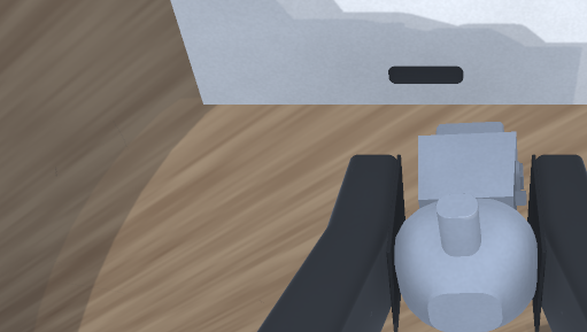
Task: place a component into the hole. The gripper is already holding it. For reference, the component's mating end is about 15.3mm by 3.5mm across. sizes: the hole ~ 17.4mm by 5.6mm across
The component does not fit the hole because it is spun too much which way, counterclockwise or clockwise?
counterclockwise

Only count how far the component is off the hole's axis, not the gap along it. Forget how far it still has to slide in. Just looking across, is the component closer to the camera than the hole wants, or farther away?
farther away

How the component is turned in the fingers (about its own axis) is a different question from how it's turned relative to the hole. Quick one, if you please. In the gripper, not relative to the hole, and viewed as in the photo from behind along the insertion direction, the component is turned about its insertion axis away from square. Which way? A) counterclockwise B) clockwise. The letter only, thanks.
A

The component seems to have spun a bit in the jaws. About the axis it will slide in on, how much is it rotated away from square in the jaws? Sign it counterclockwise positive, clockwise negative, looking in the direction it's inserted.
4°

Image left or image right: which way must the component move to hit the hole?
Image left

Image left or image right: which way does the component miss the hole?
Image right

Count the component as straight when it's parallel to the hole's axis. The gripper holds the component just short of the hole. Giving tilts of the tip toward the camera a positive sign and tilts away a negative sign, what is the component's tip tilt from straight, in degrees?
-4°

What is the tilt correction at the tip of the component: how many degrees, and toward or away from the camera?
4° toward the camera
